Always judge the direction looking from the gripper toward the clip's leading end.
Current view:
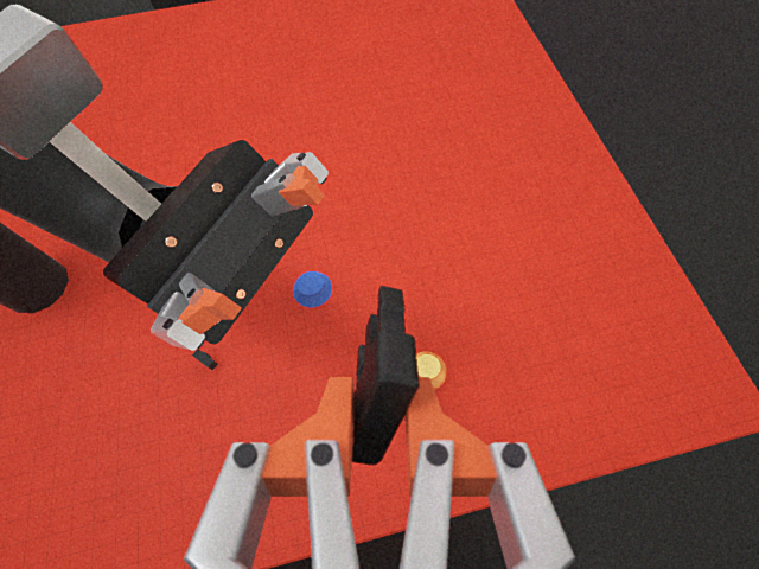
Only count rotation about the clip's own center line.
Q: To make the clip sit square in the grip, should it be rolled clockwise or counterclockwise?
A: Counterclockwise
